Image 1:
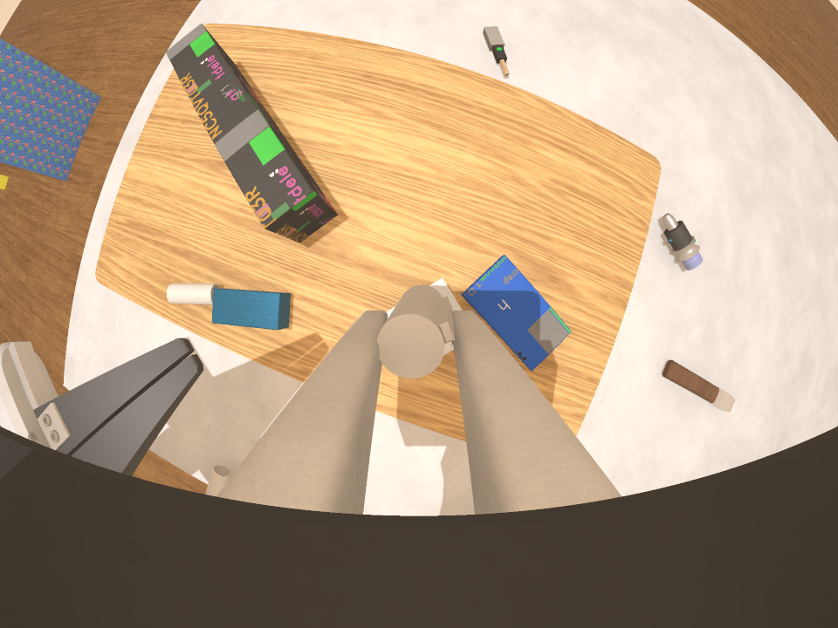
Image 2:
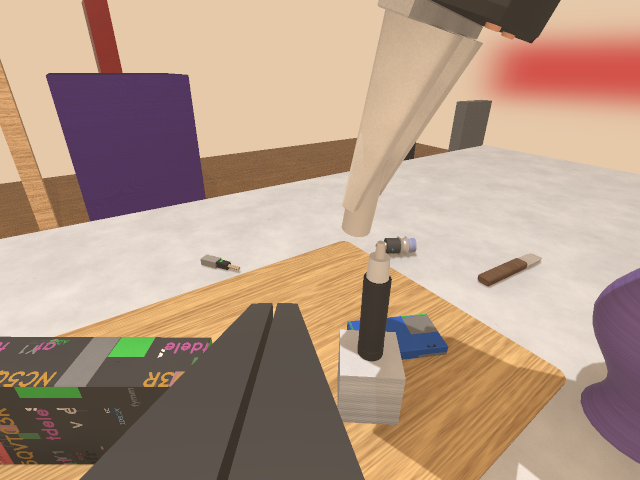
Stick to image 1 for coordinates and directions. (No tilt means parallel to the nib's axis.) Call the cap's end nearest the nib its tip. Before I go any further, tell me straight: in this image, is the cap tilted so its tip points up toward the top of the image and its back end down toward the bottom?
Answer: Yes

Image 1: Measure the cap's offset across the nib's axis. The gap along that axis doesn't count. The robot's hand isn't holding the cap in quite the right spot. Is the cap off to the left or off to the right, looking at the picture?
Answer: It's off to the left.

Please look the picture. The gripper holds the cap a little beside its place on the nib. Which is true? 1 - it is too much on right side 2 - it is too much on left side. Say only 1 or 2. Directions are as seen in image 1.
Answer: 2

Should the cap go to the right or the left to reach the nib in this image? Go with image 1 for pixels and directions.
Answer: The right

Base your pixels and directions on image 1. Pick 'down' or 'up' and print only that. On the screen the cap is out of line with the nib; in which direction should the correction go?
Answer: down

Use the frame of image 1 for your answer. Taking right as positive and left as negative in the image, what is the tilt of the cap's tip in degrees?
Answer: 4°

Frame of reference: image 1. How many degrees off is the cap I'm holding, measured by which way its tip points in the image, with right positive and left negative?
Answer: 4°
